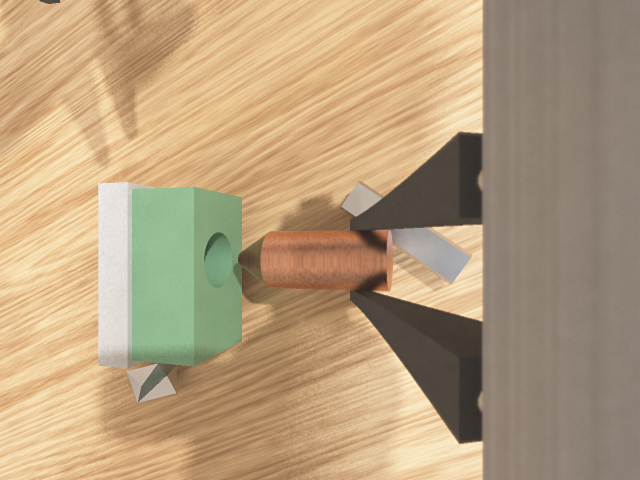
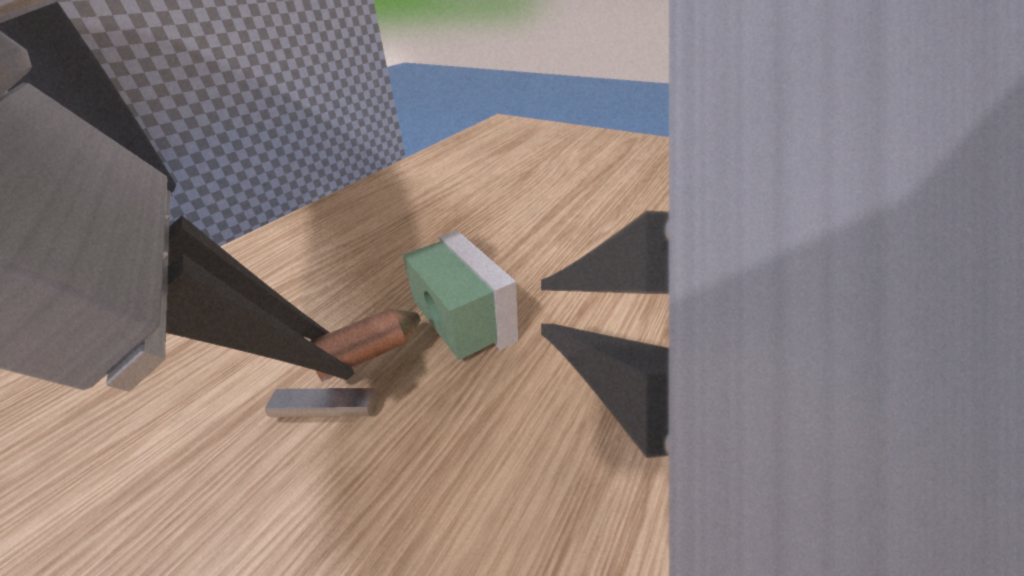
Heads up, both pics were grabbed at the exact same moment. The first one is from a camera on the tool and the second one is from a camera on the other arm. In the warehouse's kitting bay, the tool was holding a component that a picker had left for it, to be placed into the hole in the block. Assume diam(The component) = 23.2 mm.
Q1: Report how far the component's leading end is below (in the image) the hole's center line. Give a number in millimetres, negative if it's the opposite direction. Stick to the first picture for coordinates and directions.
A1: -0.5
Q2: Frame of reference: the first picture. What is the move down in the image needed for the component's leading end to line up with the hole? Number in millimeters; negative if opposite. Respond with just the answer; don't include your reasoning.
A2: 0.5
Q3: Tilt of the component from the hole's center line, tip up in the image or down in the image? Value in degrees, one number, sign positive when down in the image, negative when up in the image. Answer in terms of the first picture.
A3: 0
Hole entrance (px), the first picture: (219, 259)
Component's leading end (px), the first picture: (241, 259)
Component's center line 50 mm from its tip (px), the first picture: (359, 260)
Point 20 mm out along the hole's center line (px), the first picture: (263, 260)
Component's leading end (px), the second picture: (418, 316)
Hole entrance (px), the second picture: (432, 308)
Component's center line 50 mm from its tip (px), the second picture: (335, 353)
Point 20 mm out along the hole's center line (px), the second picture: (401, 321)
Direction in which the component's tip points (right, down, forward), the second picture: [0.83, -0.37, 0.42]
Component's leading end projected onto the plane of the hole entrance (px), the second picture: (433, 310)
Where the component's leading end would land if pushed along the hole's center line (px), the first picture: (220, 258)
